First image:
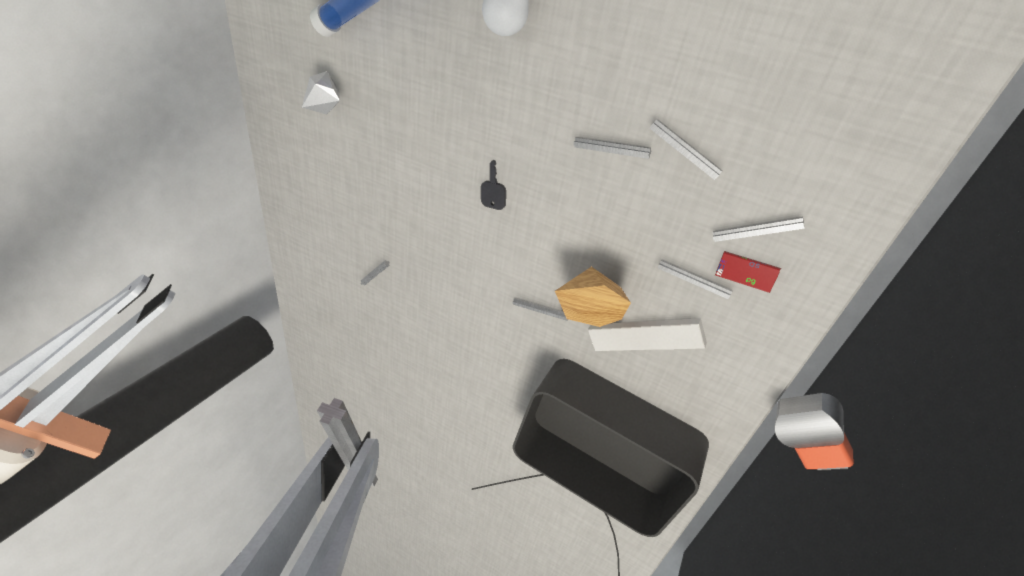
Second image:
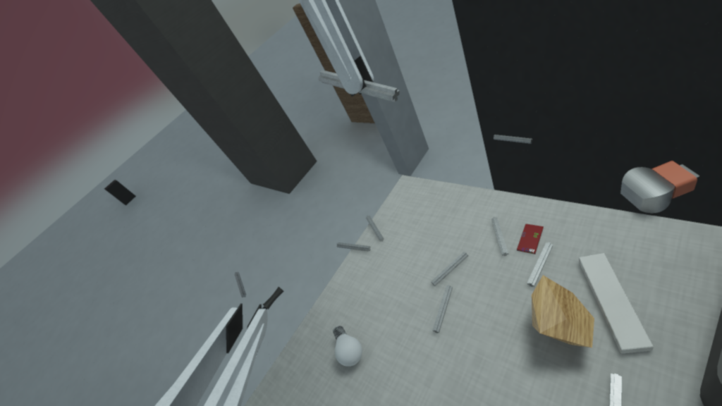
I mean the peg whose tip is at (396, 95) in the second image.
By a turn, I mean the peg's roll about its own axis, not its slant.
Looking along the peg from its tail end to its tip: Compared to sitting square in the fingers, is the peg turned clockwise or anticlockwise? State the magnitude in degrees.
clockwise, 17°

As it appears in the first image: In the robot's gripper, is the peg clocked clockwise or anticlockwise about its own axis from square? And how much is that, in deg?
clockwise, 17°
